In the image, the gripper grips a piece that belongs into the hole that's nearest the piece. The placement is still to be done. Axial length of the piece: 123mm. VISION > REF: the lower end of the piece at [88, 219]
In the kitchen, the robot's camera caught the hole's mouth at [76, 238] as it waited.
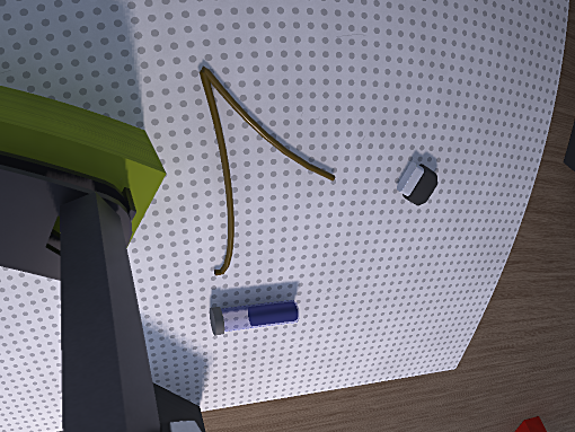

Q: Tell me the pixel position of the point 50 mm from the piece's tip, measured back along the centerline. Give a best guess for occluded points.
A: [94, 286]
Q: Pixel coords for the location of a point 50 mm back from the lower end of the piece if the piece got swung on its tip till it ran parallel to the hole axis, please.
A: [94, 286]
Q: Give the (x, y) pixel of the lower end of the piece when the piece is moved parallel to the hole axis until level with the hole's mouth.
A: [87, 216]
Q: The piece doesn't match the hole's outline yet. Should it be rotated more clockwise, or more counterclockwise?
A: It should be rotated more clockwise.
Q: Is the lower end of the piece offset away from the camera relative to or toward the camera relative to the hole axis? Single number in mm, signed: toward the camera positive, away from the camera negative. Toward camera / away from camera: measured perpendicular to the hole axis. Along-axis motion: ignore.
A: 11.3
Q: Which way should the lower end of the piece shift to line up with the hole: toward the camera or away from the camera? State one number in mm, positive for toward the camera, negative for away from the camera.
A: -11.3
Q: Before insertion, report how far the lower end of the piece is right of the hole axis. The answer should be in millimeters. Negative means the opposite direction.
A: 5.8
